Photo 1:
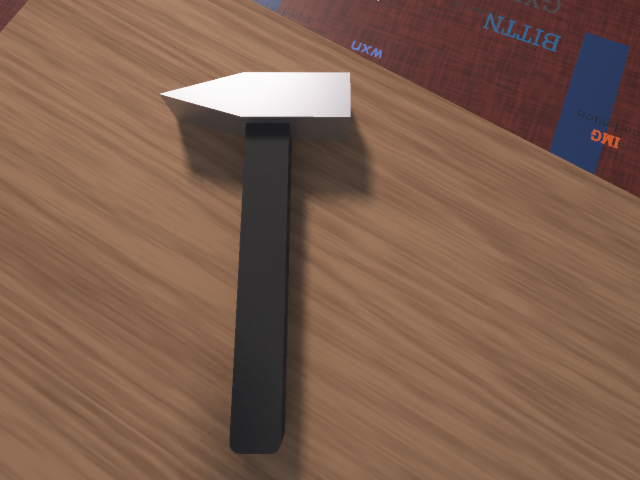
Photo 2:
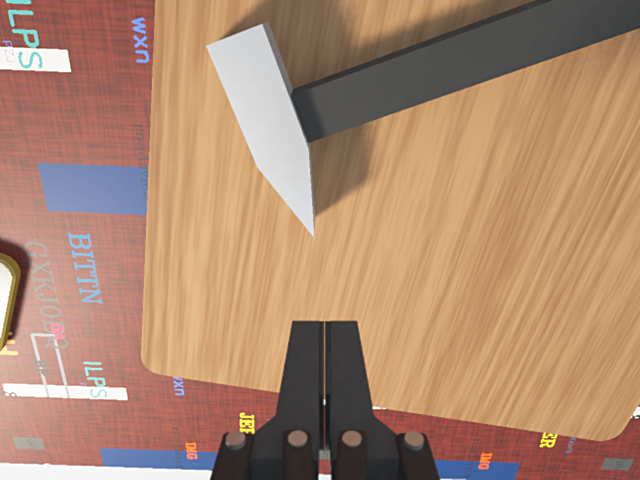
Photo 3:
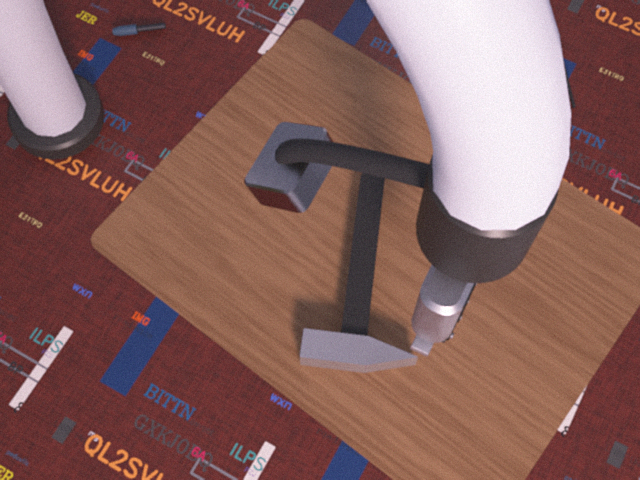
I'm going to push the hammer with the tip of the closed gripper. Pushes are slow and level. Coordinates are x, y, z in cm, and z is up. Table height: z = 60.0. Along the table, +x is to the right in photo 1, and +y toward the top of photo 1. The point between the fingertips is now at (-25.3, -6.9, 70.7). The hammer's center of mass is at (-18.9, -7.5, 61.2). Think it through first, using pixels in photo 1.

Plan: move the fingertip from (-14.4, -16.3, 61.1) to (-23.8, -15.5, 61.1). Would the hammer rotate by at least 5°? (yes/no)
Center of mass: (275, 122)
Path: (361, 285) to (175, 268)
Looking along the push, its line passes 8.4 cm left of the center of mass.
Pushing on the left turns it clockwise.
Answer: yes
